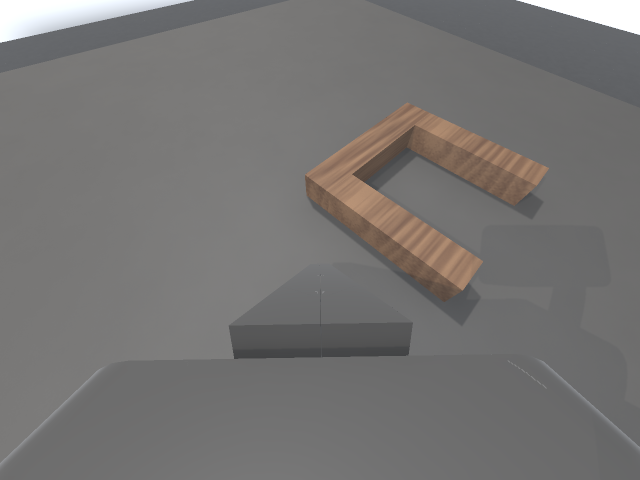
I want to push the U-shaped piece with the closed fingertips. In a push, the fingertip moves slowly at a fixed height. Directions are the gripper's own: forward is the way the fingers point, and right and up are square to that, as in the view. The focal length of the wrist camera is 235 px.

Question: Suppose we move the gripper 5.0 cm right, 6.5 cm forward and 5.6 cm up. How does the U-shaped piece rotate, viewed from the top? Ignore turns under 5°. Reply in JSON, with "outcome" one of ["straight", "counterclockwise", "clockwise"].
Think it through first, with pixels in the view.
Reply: The push goes from [320, 275] to [379, 177].
In the view, it goes mostly up.
The center of mass is at [408, 174].
The push's line passes left of the center of mass.
Pushing up, left of the center of mass, turns it clockwise.
Answer: {"outcome": "clockwise"}

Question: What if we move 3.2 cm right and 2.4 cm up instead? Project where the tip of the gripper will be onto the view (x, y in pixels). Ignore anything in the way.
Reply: [372, 239]

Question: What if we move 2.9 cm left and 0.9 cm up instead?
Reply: [272, 263]

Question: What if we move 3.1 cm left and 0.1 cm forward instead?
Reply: [270, 275]
